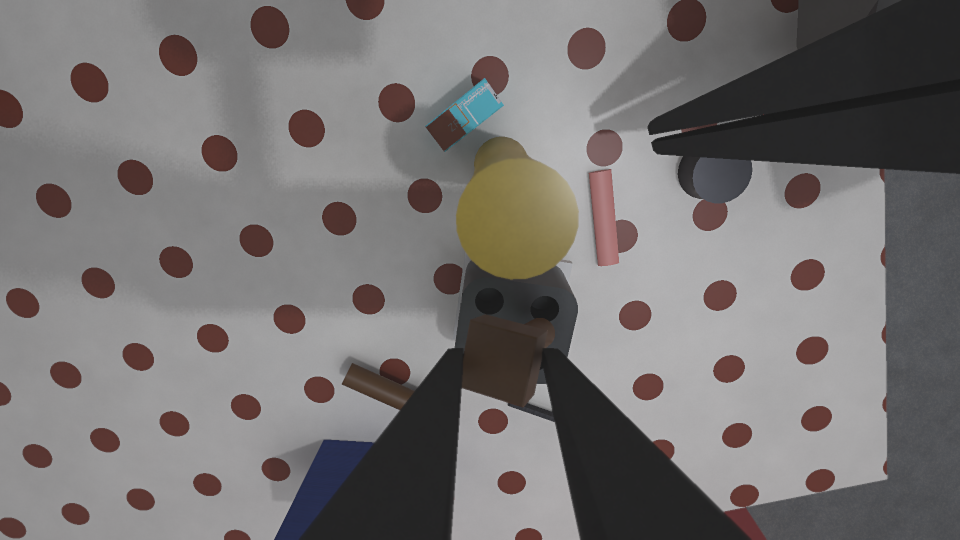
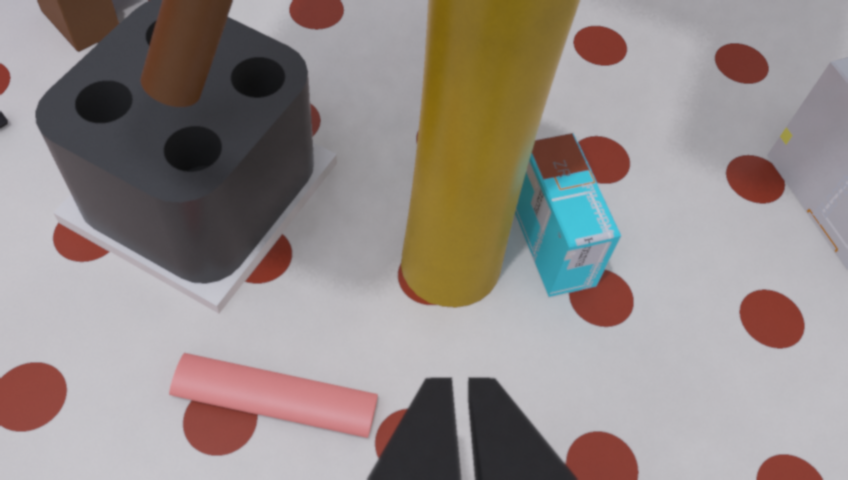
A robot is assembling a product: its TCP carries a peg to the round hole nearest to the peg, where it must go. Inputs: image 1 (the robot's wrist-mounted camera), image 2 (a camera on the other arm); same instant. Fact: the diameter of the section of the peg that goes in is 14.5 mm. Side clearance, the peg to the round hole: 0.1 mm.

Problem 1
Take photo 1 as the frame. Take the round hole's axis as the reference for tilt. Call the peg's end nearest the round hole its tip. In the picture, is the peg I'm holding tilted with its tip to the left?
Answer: No
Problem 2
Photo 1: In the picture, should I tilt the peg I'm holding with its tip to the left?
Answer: Yes
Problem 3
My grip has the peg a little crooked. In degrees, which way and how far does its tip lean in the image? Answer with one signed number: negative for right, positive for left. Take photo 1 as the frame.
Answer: -14°
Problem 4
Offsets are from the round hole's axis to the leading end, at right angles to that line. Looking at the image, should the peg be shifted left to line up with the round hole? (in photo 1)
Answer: No
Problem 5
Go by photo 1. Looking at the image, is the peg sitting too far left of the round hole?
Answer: Yes
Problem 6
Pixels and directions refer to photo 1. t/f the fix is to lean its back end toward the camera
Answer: false
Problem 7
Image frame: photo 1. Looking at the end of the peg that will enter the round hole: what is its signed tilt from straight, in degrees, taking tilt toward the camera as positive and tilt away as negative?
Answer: -21°
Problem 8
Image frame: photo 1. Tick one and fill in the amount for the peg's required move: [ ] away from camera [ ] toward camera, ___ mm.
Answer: Toward camera, 3.7 mm
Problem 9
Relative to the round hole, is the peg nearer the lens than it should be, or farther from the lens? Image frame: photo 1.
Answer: Farther
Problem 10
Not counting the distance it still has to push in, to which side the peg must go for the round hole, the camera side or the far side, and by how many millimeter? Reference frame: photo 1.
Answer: To the camera side, 3.7 mm.
